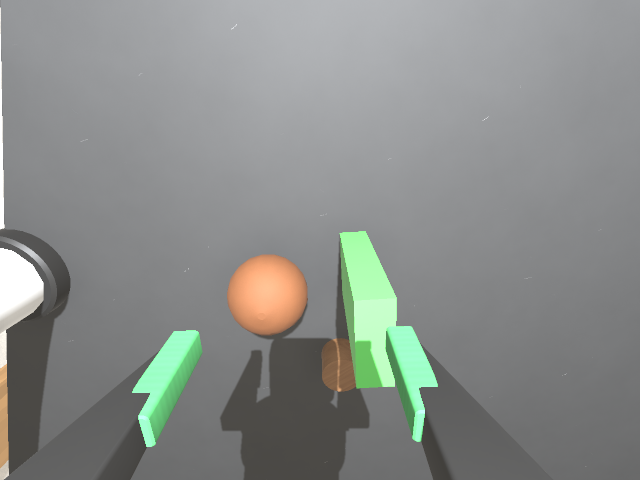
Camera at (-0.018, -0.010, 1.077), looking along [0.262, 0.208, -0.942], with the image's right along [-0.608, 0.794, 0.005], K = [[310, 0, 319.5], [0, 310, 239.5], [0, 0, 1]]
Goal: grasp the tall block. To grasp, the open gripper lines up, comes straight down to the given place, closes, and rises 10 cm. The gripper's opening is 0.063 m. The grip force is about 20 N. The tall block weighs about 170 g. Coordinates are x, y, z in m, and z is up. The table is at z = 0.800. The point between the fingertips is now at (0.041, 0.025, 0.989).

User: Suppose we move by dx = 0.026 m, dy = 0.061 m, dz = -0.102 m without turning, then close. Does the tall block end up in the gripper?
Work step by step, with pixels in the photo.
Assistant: Open fingertips: (308, 317) and (396, 315)
Their height above the table: 0.087 m
Way in: clear.
The fingers overlap it by 0.036 m from their tips.
Width at the pads: 0.027 m
Once gripped, the pads press on it head-on.
Weight: about 170 g
Center of mass: (361, 294), 0.003 m horizontally from the middle of where it's gripped
The pads can hold that.
Answer: Yes

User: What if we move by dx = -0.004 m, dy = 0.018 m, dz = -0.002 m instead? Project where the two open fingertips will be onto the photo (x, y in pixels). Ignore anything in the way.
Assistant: (252, 356) and (430, 352)

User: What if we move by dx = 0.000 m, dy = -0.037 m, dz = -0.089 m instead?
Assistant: (199, 212) and (307, 210)

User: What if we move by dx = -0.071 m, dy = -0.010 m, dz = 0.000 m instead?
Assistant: (300, 154) and (529, 149)

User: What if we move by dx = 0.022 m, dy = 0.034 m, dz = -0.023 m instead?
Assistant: (259, 379) and (399, 377)

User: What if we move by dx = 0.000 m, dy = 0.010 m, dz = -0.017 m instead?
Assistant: (239, 327) and (396, 324)
